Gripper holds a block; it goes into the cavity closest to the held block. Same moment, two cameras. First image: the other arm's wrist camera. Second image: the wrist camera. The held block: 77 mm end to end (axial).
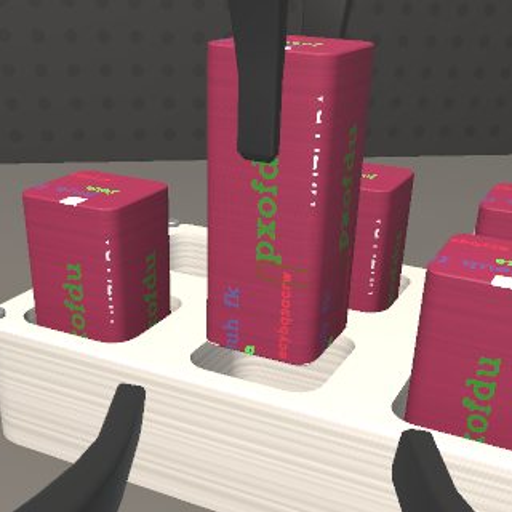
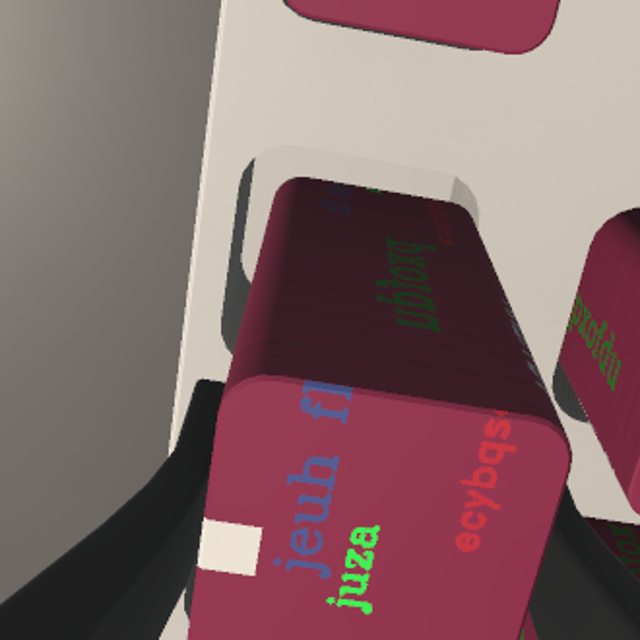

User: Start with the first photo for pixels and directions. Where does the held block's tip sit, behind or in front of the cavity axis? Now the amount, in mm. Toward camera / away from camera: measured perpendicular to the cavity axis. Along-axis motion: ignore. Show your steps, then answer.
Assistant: The first photo: tip at [277, 333], cavity at [274, 350]
The second photo: tip at [361, 285], cavity at [347, 275]
Let g be the gap along the axis, d the offset away from the first photo's camera, and s the offset to the right in the first photo
s ≈ 0.8 mm
In the first photo it looks 5.1 mm out along the axis: 0.89 g + 0.45 d = 5.1
In the second photo it looks 2.3 mm across the axis (right is positive): 0.98 d + 0.22 s = 2.3
Solving: g = 4.6 mm, d = 2.2 mm
Answer: 2.2 mm behind
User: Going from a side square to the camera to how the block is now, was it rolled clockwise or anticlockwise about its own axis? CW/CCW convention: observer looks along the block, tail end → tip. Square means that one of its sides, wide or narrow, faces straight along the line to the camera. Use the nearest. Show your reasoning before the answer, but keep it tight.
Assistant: Across its tip, its midline runs from [228, 321] to [329, 345]
Square to the camera, that would run from [222, 330] to [333, 335]
So it's rolled about 23° clockwise
Answer: clockwise
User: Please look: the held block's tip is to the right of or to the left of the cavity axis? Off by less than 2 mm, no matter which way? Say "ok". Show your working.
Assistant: Tip at [277, 333], cavity at [274, 350]
Gap along the axis ≈ 4.6 mm
Pushed straight in, it lands at [277, 347]
Its miss has a component of 2.6 px to the right
Scale that way ≈ 3.45 px/mm
Offset = 2.6 / 3.45 = 0.8 mm
Answer: ok
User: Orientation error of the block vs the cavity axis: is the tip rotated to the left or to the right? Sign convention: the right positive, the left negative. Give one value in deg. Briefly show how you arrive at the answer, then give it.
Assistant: Tip at [277, 333]
50 mm back along its center line: [287, 157]
If it were straight, that would be at [287, 157]
The difference has a component of 0.0 px to the left
At about 3.89 px/mm, that's 0.0 / 3.89 = 0.0 mm
Its tail end leans asin(0.0 / 50) = 0° that way
Answer: 0
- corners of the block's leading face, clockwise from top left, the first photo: [202, 342], [252, 302], [348, 324], [308, 368]
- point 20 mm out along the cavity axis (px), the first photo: [277, 286]
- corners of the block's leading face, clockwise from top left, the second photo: [279, 174], [477, 208], [435, 387], [252, 358]
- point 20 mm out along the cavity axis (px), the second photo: [347, 317]
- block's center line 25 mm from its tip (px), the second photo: [363, 343]
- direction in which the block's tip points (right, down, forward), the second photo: [0.00, -0.41, 0.91]
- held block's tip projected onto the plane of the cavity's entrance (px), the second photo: [360, 276]
